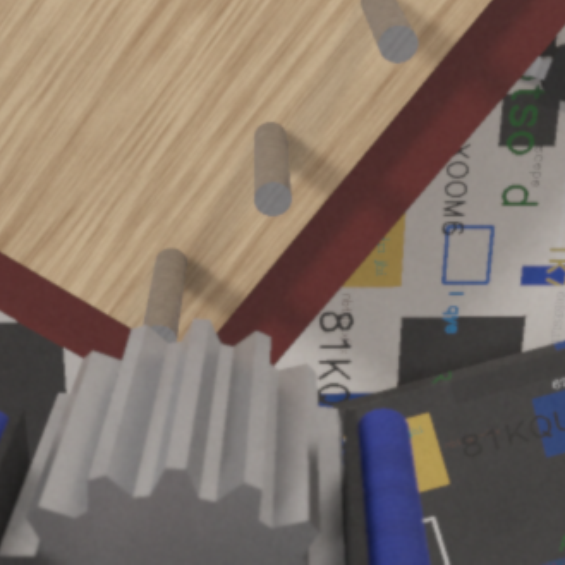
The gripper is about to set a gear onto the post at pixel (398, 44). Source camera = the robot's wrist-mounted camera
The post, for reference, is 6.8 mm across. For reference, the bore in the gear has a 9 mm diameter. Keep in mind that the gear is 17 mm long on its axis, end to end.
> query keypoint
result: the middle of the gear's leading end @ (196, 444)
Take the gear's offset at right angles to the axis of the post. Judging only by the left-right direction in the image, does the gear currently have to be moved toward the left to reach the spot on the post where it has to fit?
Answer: No
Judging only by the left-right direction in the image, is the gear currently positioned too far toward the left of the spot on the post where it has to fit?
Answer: Yes
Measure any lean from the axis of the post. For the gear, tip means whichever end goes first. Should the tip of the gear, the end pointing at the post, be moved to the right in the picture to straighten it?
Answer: No
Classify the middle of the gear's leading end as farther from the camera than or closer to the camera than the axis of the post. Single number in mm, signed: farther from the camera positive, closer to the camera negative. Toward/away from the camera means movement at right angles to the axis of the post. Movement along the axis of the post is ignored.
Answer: 6
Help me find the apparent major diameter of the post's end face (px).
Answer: 40 px
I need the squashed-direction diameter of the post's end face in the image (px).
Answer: 37 px
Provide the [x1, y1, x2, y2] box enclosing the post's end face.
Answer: [378, 25, 418, 63]
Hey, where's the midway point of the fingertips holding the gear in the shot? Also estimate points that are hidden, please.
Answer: (188, 500)
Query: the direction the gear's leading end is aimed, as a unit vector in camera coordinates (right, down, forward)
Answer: [-0.01, -0.31, 0.95]
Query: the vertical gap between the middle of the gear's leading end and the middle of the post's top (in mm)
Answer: 82 mm
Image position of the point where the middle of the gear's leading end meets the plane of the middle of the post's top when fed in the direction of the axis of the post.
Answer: (224, 108)
